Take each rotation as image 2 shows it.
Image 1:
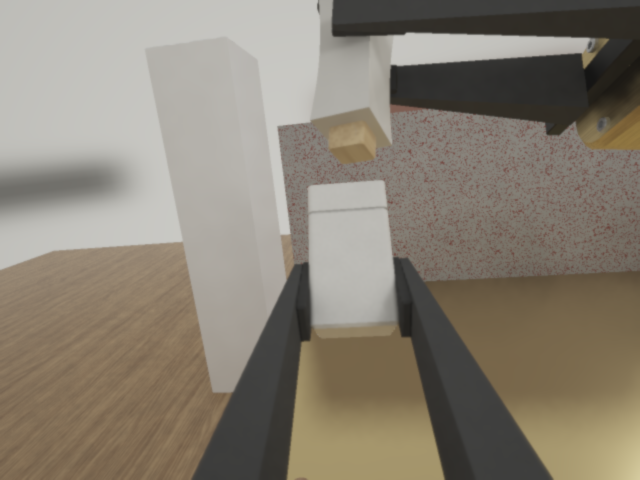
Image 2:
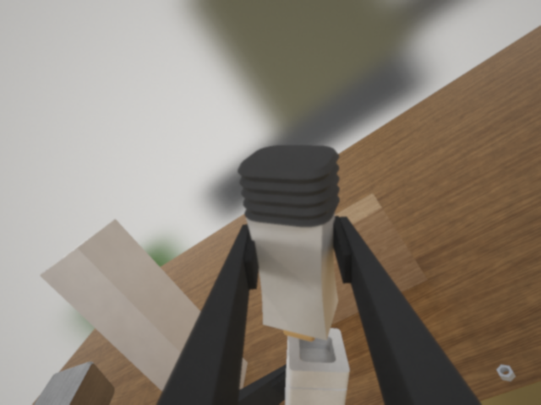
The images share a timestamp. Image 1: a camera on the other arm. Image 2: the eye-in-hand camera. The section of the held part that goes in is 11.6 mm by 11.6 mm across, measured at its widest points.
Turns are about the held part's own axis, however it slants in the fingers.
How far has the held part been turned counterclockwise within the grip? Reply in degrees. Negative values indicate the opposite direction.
-21
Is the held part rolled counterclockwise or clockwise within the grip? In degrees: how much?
clockwise, 21 degrees
